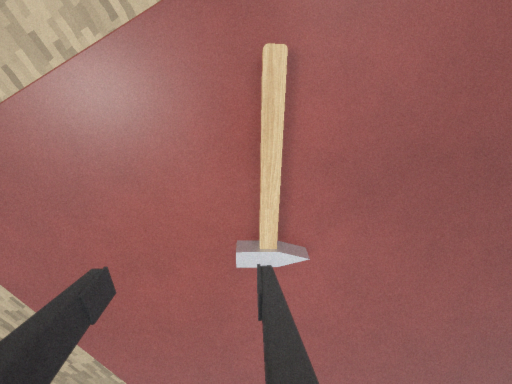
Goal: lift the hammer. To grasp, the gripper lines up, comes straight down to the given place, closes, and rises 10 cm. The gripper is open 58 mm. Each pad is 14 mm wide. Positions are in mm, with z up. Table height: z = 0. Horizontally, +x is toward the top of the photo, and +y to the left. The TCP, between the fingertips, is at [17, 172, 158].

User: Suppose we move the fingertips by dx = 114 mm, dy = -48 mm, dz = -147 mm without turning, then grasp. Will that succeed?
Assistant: No.

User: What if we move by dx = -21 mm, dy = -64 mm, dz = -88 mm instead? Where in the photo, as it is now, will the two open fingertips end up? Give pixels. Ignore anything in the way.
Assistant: [261, 215] and [331, 214]
